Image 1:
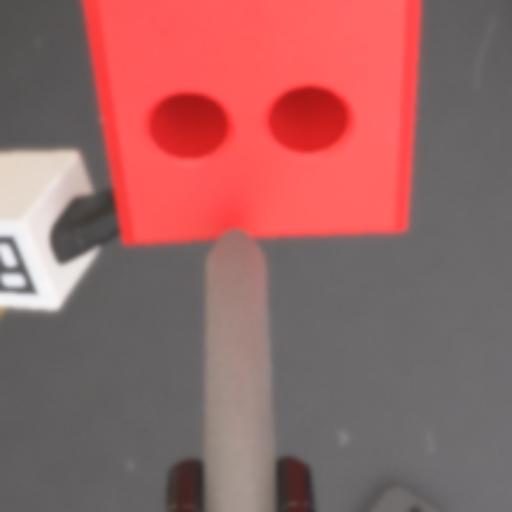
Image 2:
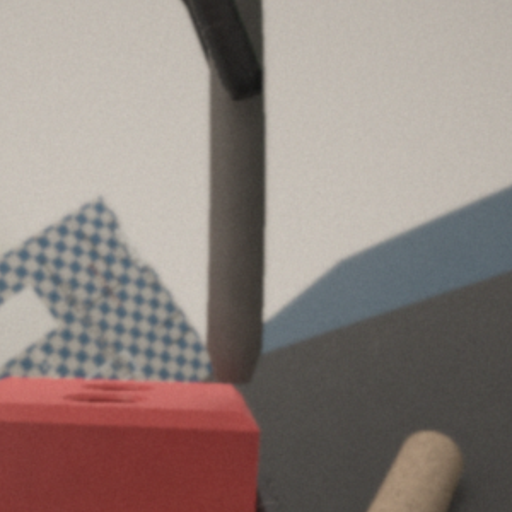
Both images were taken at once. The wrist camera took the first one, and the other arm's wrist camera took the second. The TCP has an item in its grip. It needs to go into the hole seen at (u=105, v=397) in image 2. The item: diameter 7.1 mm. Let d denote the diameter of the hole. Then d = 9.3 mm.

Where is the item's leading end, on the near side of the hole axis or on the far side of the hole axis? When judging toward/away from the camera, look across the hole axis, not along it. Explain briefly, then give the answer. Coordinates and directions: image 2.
Image 2: tip at [232, 382], hole at [105, 397]
Image 1: tip at [235, 241], hole at [188, 129]
Let g be the gap along the axis, d the offset away from image 2's camera, and s the offset to the right in image 2
s ≈ 15.5 mm
In image 2 it looks 2.3 mm out along the axis: 0.99 g + 0.11 d - 0.01 s = 2.3
In image 1 it looks 6.5 mm across the axis (right is positive): 0.99 d + 0.17 s = 6.5
Solving: g = 2.0 mm, d = 3.9 mm
Answer: far side

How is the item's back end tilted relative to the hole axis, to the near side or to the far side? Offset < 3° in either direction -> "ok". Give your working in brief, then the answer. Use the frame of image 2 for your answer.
If it were straight, the item would be seen about 85° from end-on
It's seen about 85° from end-on
Its back end leans 85 - 85 = 0°
Answer: ok
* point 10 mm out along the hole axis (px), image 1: [186, 179]
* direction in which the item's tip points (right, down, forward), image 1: [-0.02, -0.77, 0.64]
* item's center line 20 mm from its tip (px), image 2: [237, 221]
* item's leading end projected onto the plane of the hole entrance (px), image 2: [232, 398]
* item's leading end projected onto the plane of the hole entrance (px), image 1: [235, 231]

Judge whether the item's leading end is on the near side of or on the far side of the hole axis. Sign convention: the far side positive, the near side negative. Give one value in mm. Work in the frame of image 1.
14.9

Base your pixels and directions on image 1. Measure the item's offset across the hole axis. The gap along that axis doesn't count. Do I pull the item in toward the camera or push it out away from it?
Pull it in toward the camera, 14.9 mm.

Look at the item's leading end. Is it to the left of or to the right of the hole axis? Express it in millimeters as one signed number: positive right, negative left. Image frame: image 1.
5.8

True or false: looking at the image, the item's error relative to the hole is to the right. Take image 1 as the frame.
True
